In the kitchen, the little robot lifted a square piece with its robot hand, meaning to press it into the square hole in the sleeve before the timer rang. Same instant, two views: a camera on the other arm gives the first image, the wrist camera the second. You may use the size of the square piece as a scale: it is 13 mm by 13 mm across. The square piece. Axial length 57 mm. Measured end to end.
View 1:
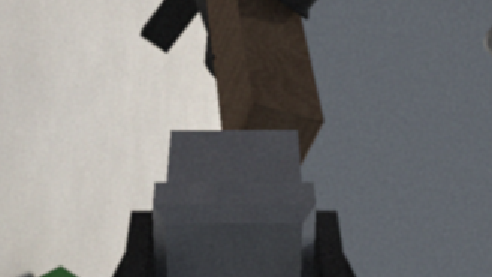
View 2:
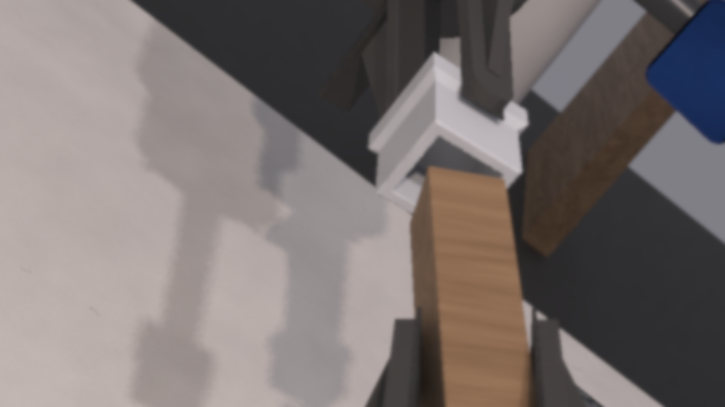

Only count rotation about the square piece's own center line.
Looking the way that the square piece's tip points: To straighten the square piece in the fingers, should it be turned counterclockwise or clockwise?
counterclockwise
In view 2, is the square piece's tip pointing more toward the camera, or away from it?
away
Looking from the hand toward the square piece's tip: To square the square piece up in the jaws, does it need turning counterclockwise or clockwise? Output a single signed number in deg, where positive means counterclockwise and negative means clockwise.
16
